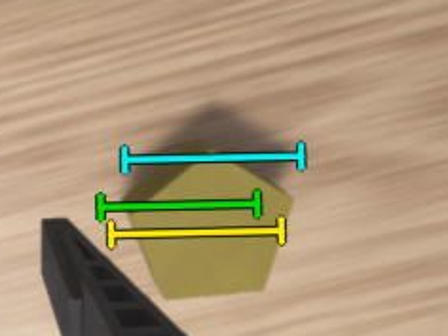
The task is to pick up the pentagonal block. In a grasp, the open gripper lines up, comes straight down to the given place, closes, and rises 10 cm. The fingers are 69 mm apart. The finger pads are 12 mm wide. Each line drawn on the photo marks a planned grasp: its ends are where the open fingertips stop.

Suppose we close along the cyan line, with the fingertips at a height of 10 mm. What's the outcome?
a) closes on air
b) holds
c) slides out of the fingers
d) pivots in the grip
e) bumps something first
c
